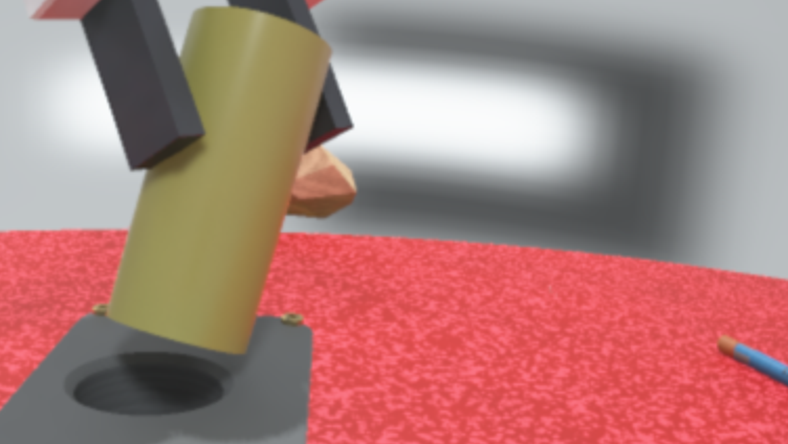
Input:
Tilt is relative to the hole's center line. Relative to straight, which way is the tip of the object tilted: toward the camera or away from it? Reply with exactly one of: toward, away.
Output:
toward
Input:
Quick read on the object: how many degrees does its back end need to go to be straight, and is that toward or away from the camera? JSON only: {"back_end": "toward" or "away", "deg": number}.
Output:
{"back_end": "toward", "deg": 13}
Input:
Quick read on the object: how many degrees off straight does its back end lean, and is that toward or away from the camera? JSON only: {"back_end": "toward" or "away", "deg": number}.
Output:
{"back_end": "away", "deg": 13}
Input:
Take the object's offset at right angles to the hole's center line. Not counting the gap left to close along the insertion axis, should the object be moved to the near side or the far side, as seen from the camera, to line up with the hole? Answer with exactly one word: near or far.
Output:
near
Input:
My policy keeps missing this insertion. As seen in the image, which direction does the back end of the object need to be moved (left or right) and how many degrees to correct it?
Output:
Left, 16 degrees
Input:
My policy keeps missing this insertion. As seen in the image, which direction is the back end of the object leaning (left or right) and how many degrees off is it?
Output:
Right, 16 degrees
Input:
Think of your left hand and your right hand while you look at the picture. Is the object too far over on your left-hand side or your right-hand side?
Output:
It's too far over on the right-hand side.
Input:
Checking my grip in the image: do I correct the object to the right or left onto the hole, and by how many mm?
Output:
Left, 5.7 mm
